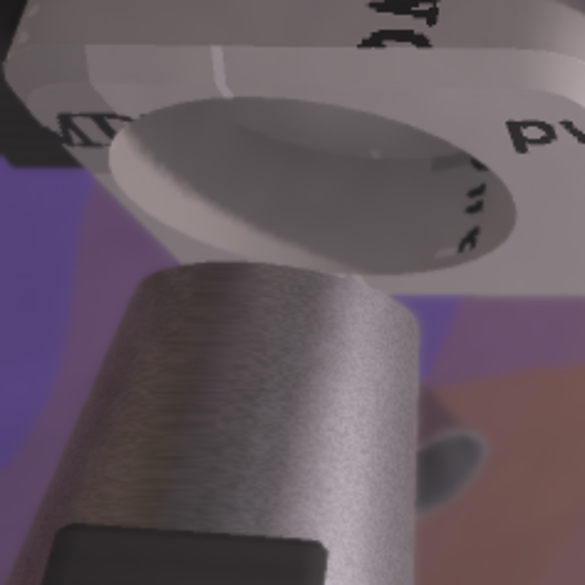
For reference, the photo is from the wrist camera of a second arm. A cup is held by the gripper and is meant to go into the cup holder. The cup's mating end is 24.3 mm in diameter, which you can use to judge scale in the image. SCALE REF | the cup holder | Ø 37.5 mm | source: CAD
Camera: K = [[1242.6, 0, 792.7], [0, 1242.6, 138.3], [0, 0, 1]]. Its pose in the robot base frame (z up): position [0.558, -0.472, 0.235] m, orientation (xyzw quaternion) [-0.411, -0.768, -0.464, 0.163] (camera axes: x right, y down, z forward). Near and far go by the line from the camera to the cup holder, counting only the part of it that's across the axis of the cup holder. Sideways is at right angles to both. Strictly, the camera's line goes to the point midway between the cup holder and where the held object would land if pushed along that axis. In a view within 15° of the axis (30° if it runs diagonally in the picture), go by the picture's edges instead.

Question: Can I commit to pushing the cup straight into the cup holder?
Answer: Yes. It's lined up and straight, so slide it straight in.

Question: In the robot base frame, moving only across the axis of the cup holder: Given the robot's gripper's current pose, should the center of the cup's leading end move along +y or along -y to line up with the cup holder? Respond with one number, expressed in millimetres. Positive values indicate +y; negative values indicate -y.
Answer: 2.4

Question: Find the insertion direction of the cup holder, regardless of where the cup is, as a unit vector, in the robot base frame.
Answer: [-0.61, 0.22, -0.76]

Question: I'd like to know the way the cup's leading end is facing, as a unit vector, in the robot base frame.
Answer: [-0.61, 0.22, -0.76]

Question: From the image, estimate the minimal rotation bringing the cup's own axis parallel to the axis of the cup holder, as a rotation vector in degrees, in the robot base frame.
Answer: [0, 0, 0]
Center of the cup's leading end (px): (280, 316)
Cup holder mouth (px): (321, 197)
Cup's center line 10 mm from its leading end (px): (257, 425)
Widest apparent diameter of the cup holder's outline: 411 px
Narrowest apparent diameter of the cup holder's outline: 166 px
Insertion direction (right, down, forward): [0.00, -0.87, 0.50]
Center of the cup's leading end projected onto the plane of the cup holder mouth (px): (309, 185)
